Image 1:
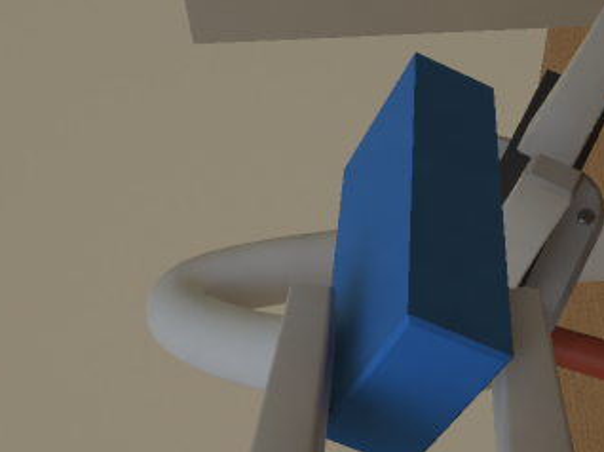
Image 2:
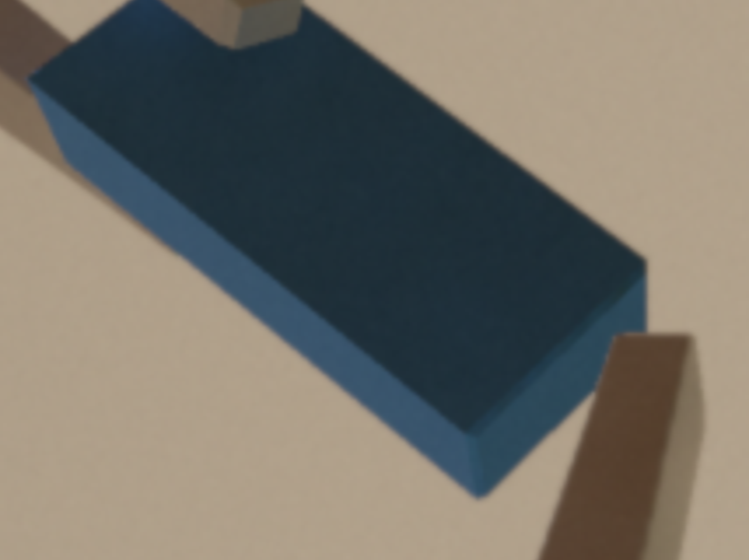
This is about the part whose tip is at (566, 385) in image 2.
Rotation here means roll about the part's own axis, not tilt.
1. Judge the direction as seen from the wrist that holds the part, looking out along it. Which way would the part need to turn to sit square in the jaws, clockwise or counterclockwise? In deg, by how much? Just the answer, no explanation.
counterclockwise, 28°
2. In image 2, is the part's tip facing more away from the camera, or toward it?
toward
